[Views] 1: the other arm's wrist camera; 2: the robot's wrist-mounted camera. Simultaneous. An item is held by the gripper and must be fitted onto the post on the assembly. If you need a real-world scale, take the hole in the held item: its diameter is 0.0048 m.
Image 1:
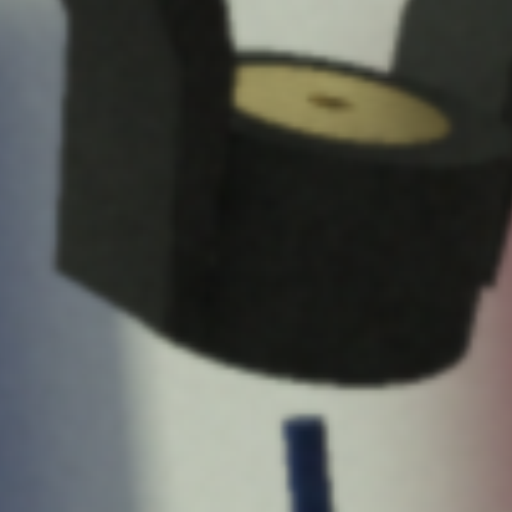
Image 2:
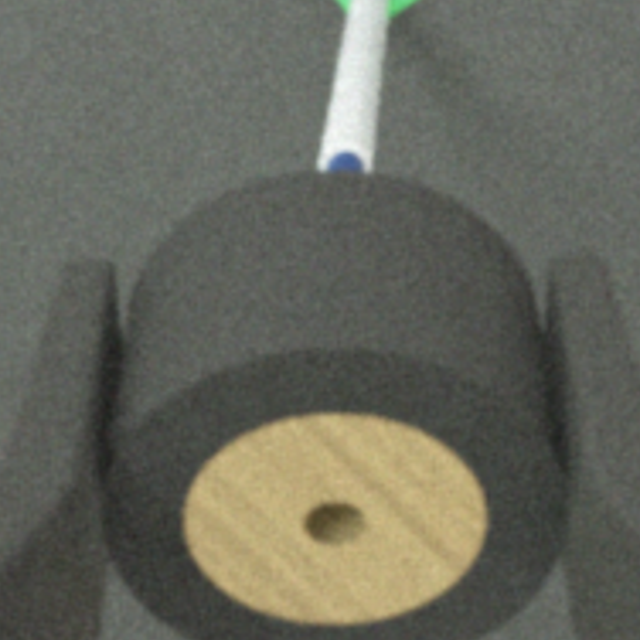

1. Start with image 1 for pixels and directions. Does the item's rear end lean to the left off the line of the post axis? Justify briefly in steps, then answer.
Leading end at (294, 318)
20 mm back along its center line: (328, 122)
If it were straight, that would be at (274, 112)
The difference has a component of 52.2 px to the right
At about 10.49 px/mm, that's 52.2 / 10.49 = 5.0 mm
Its rear end leans asin(5.0 / 20) = 14° that way, so its leading end points to the left
Answer: no
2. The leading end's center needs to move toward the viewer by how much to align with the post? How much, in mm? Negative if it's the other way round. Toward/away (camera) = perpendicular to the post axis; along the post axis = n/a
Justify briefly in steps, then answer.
Image 1: leading end at (294, 318), post at (303, 419)
Image 2: leading end at (332, 329), post at (325, 298)
Let g be the gap along the axis, d the offset away from image 1's camera, and s the offset to the right in image 1
s ≈ 0.1 mm
In image 1 it looks 10.1 mm out along the axis: 0.98 g + 0.21 d = 10.1
In image 2 it looks 2.5 mm out along the axis: 0.38 g - 0.78 d + 0.5 s = 2.5
Solving: g = 9.9 mm, d = 1.7 mm
Answer: 1.7
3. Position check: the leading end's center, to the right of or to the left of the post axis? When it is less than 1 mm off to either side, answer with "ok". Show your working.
Leading end at (294, 318), post at (303, 419)
Gap along the axis ≈ 9.9 mm
Pushed straight on, it lands at (304, 415)
Its miss has a component of 1.1 px to the right
Scale that way ≈ 10.02 px/mm
Offset = 1.1 / 10.02 = 0.1 mm
Answer: ok
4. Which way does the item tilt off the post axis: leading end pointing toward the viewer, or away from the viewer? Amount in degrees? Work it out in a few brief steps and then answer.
If it were straight, the item would be seen about 81° from end-on
It's seen about 70° from end-on
Its rear end leans 81 - 70 = 11° toward the viewer, so its leading end points away from the viewer
Answer: away, 11°
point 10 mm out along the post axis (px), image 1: (293, 320)
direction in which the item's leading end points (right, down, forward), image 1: [-0.20, 0.88, 0.44]
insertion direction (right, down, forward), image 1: [0.07, 0.96, 0.28]
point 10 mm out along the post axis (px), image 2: (318, 342)
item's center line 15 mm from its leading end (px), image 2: (334, 457)
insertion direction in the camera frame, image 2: [0.06, -0.26, 0.96]
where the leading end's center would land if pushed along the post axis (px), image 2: (338, 285)
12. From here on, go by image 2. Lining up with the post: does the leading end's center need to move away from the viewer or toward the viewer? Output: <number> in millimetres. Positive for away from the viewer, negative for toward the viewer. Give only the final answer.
1.4
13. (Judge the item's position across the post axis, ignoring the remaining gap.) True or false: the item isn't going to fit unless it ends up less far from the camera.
False
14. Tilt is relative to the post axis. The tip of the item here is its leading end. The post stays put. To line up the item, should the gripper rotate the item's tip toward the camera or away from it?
Rotate the tip 18° away from the camera.
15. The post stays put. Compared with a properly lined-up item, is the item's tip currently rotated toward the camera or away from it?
The tip is rotated 18° toward the camera.
